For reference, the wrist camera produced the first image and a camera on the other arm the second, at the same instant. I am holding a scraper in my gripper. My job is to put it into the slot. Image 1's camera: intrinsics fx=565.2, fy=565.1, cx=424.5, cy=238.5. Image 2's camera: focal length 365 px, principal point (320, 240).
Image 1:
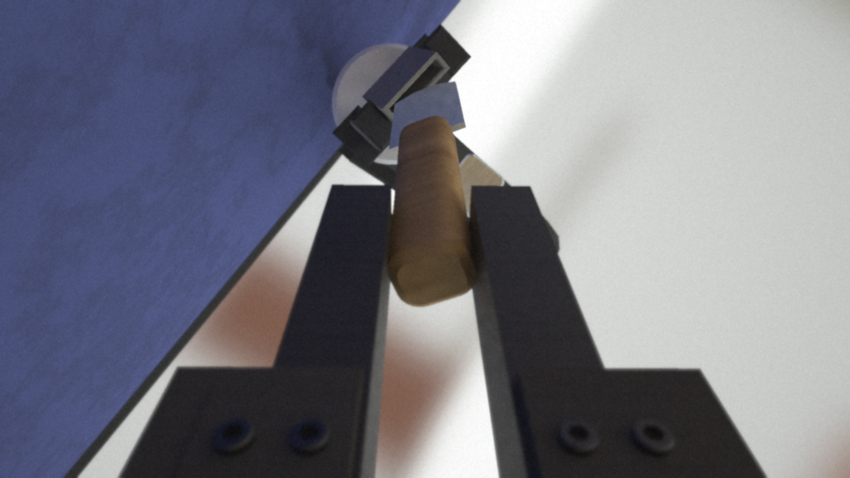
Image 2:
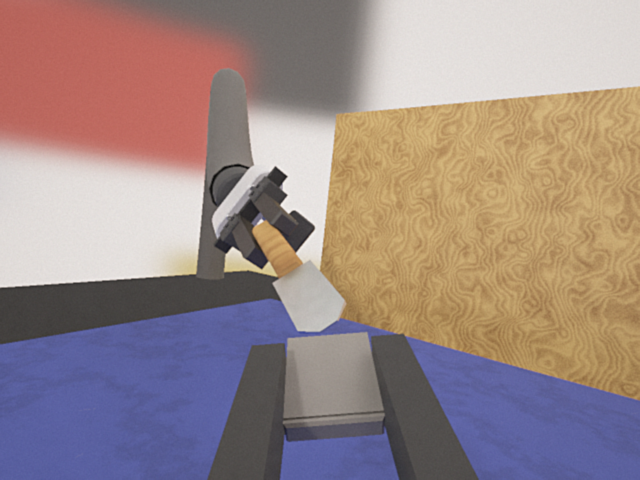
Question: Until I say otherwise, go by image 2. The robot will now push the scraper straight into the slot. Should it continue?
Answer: Not yet. Swing the scraper's tail end 19 degrees right and 7 degrees closer to the camera, pivoting on its leading end. Twist it 21 degrees counterclockwise, as seen from its tail end. Then push it straight in.

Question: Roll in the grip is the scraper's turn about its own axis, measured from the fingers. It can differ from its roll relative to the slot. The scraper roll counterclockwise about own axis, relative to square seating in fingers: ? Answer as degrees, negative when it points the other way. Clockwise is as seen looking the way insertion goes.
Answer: 22

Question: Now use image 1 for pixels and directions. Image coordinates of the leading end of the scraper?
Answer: (425, 89)

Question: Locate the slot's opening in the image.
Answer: (416, 88)

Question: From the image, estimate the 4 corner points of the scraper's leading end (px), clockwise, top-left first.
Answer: (414, 92), (436, 84), (436, 86), (415, 94)

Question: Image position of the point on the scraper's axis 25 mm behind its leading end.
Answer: (426, 107)

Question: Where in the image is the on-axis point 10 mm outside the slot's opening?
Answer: (424, 91)

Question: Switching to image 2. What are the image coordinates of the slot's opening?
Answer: (328, 343)

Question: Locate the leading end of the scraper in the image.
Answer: (328, 326)

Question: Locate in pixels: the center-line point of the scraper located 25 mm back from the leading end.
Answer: (310, 299)

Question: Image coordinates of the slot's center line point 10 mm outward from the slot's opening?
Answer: (326, 326)

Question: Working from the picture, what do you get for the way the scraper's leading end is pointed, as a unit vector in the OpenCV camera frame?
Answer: [0.34, 0.33, -0.88]

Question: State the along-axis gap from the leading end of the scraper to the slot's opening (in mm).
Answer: 10

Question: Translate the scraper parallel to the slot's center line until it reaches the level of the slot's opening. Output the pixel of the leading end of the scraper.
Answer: (330, 343)

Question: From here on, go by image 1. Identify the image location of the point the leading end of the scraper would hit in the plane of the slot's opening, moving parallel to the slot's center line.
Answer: (417, 86)
